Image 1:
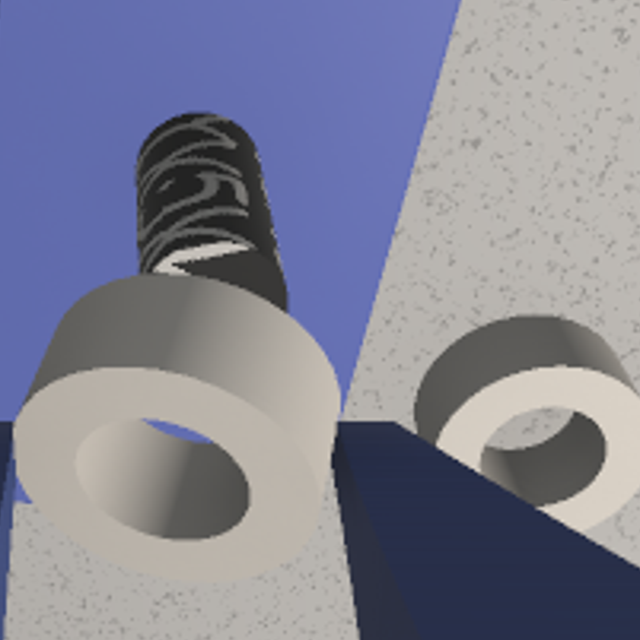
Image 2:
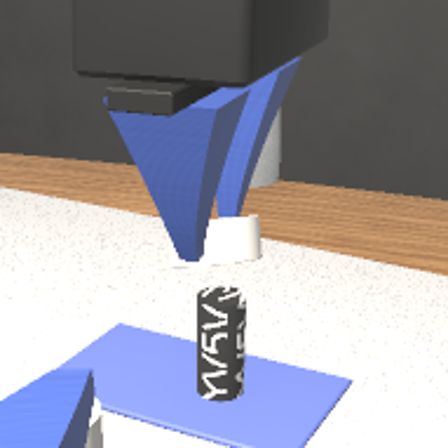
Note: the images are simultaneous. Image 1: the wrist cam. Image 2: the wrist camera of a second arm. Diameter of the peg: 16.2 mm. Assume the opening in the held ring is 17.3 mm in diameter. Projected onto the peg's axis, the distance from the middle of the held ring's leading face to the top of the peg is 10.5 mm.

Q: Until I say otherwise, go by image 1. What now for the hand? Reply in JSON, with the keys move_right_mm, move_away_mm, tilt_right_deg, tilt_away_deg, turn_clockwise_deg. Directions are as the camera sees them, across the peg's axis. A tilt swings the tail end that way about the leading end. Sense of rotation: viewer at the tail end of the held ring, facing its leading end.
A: {"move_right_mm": 3.0, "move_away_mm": -2.8, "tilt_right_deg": 16, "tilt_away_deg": -10, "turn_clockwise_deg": 0}
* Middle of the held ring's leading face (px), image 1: [192, 384]
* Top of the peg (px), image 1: [213, 306]
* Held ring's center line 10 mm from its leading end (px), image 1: [170, 455]
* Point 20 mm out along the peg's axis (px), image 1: [226, 413]
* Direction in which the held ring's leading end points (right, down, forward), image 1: [0.26, -0.66, 0.71]
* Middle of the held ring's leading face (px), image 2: [215, 261]
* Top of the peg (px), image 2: [221, 295]
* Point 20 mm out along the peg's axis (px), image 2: [222, 238]
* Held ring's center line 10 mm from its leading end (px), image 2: [213, 231]
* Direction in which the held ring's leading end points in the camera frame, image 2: [0.08, 0.99, 0.11]
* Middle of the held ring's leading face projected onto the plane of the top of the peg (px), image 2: [215, 291]
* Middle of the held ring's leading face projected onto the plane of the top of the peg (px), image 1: [188, 331]
